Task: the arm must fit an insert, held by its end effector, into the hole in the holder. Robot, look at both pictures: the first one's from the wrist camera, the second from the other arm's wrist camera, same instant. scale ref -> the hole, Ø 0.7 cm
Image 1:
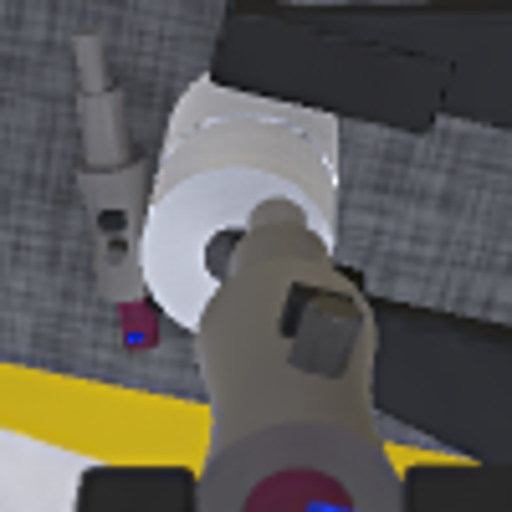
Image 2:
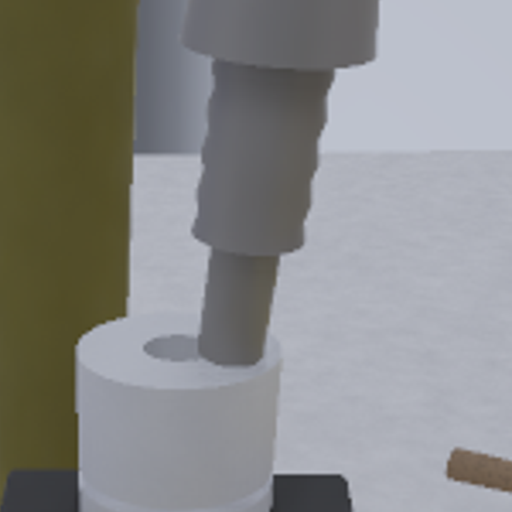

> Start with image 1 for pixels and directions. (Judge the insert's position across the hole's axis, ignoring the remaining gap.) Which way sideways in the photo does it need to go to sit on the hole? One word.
left
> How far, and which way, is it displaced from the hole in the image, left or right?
3.8 mm right
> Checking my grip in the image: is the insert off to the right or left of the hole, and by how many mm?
Right, 3.8 mm
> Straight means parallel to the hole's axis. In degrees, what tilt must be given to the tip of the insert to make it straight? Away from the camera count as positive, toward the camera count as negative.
-5°
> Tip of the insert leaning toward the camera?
No
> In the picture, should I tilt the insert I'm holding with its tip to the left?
No
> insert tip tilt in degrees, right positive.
-4
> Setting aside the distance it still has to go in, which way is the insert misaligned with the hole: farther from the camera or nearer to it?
Nearer
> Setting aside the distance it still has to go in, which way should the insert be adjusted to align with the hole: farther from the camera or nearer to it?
Farther
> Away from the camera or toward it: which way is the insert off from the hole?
toward
